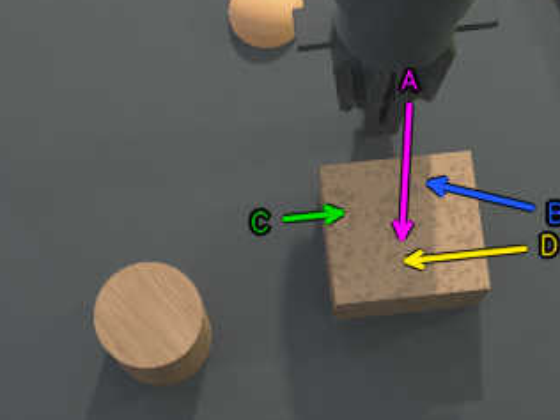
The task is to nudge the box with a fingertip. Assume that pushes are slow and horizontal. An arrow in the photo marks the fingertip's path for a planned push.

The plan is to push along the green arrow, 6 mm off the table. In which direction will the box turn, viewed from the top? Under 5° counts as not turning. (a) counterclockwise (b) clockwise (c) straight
b

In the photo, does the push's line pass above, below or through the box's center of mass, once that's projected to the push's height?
Above it

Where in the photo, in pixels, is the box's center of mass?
(401, 236)

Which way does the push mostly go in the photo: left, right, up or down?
right
